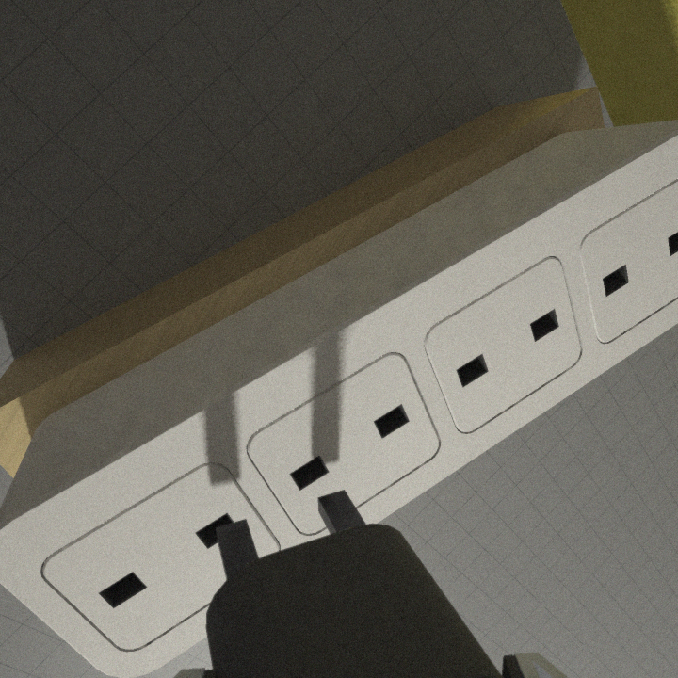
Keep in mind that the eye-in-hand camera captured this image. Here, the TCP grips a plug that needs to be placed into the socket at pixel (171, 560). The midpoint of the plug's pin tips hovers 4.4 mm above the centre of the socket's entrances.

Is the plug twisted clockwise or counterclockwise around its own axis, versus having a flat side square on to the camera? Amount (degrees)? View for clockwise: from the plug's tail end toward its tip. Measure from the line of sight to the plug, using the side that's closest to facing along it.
13 degrees clockwise
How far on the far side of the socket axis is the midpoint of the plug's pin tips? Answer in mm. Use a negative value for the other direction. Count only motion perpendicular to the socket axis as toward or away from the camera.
-6.3
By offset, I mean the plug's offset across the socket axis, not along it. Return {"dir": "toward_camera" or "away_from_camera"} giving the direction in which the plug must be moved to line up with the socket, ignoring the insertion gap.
{"dir": "away_from_camera"}
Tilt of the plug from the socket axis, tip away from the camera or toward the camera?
toward
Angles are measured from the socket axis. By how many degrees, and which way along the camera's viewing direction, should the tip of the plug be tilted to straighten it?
4° away from the camera
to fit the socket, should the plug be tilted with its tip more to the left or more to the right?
right
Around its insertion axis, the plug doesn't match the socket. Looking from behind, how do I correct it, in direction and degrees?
Counter-clockwise by 22°
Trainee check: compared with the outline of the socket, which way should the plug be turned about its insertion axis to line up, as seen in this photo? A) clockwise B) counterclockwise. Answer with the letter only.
B
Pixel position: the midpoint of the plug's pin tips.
(282, 513)
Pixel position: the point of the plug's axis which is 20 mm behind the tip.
(313, 586)
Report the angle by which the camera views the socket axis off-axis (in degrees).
40
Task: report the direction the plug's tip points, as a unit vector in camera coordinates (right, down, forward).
[-0.38, -0.35, 0.86]
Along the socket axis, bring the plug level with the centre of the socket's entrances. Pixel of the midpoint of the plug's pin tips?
(278, 501)
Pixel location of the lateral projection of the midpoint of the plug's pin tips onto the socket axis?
(171, 574)
